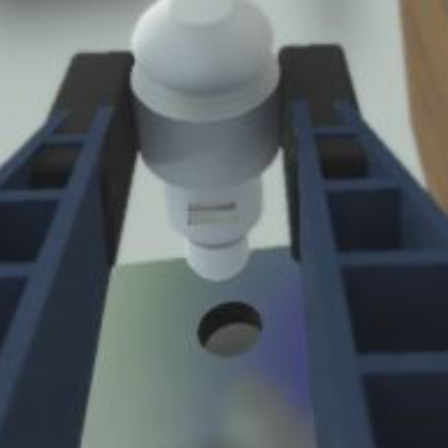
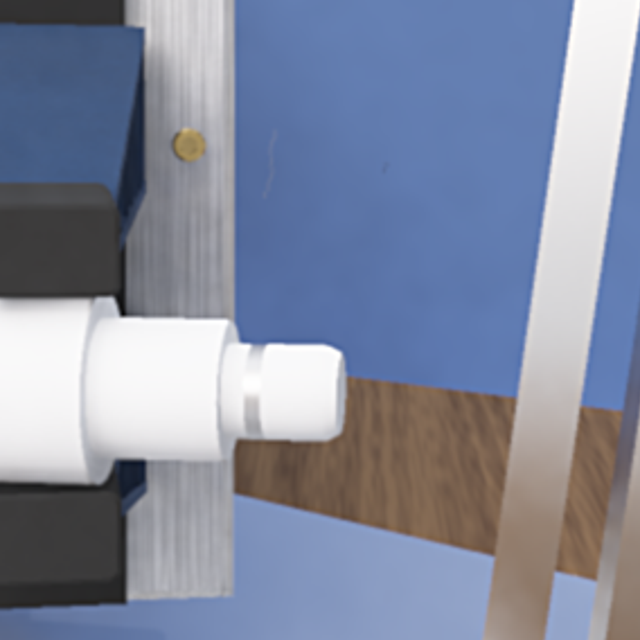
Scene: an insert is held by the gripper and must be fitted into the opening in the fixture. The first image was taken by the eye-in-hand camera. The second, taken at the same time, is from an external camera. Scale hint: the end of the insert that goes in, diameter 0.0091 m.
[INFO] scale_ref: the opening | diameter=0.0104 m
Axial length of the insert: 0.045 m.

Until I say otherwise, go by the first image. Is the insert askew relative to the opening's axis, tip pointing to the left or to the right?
left

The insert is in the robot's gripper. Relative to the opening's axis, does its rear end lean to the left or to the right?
right

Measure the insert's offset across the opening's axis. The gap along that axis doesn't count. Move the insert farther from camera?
Yes

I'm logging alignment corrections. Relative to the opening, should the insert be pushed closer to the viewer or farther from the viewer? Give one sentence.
It should be pushed farther from the viewer.

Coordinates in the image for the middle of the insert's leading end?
[218, 259]

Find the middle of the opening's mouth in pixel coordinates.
[230, 328]

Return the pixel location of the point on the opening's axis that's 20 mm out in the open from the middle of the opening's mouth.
[207, 241]

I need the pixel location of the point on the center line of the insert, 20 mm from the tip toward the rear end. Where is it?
[211, 158]

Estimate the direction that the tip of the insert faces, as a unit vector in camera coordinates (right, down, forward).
[0.03, 0.82, 0.57]

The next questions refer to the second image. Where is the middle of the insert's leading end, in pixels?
[340, 394]

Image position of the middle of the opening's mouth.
[519, 412]

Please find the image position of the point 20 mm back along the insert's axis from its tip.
[135, 388]

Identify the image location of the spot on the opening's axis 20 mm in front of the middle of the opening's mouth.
[313, 381]

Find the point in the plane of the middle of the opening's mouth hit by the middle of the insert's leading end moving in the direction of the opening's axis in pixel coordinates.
[518, 420]

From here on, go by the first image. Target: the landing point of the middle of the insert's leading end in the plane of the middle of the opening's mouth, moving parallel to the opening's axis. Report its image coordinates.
[237, 334]

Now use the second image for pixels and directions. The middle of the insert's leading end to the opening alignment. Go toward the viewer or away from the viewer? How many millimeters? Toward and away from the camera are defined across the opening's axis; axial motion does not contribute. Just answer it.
1.4 mm toward

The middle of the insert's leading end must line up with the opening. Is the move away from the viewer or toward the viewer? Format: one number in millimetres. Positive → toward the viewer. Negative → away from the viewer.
+1.4
